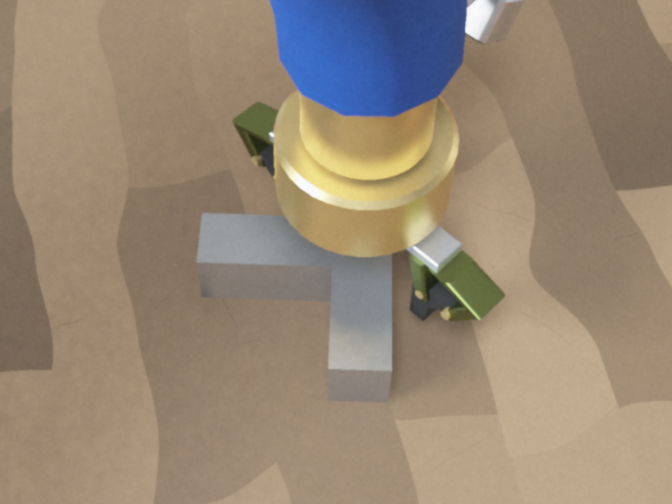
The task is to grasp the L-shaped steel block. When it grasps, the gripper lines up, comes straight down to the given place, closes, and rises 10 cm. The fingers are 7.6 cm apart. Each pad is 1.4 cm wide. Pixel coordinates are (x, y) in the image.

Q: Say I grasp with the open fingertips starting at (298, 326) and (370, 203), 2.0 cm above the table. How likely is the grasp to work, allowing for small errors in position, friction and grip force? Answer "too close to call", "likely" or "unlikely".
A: too close to call
